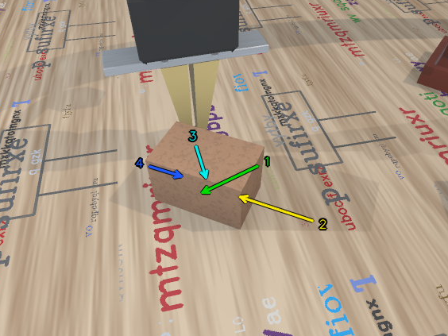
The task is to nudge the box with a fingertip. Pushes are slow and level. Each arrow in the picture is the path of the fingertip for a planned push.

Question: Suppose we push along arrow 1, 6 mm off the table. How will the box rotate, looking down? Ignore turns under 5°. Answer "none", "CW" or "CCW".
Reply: CW
